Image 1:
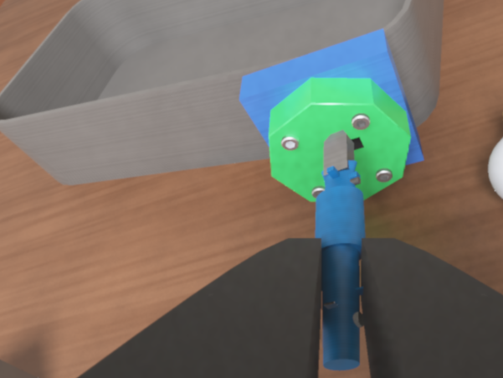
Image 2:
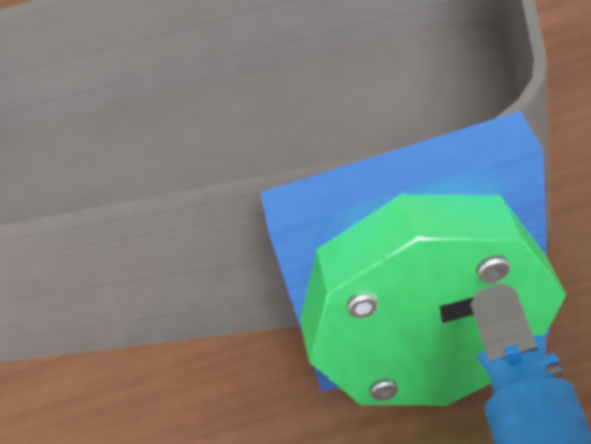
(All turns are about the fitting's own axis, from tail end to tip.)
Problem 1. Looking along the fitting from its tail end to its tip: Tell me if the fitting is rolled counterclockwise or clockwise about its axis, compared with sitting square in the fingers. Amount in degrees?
29.0 degrees counterclockwise
